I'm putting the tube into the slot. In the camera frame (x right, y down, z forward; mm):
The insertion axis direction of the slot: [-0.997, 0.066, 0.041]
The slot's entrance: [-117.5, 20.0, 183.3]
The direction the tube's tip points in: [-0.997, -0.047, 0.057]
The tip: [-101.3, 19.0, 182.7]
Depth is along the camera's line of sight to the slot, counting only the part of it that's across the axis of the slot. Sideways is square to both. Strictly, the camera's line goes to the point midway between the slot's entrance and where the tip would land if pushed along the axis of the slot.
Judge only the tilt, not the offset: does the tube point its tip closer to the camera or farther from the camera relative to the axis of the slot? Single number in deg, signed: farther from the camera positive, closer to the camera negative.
0.5

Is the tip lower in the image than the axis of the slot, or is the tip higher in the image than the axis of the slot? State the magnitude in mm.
0.1 mm lower

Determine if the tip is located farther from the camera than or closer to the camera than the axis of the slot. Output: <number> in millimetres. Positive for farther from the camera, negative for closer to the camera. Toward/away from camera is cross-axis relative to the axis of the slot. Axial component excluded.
0.1

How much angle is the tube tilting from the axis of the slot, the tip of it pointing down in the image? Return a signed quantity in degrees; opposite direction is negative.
-6.6
